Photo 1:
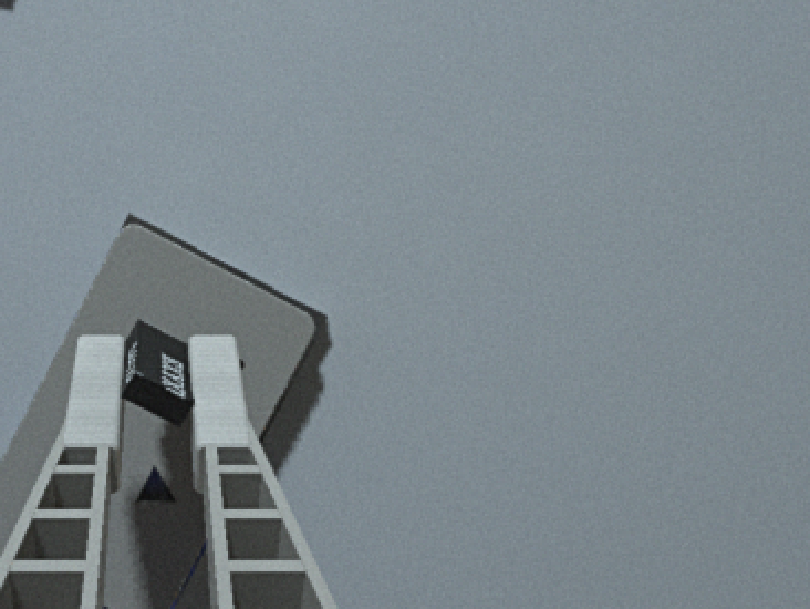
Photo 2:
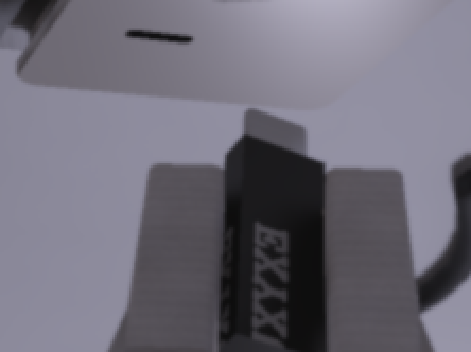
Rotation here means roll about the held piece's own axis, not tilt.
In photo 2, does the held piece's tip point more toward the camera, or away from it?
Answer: Away
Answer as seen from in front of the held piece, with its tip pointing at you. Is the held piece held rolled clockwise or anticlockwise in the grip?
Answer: Anticlockwise
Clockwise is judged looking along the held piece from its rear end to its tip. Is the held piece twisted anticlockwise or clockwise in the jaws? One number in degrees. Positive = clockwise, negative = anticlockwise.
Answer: 29
